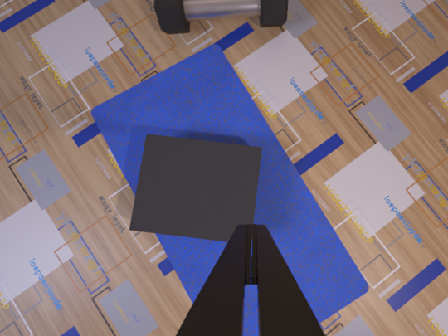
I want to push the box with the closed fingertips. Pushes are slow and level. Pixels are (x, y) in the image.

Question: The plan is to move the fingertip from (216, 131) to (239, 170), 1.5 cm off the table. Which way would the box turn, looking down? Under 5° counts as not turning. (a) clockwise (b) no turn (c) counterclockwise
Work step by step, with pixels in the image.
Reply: In the image, it goes mostly down.
The center of mass is at (201, 189).
The push's line passes right of the center of mass.
Pushing down, right of the center of mass, turns it clockwise.
Answer: a
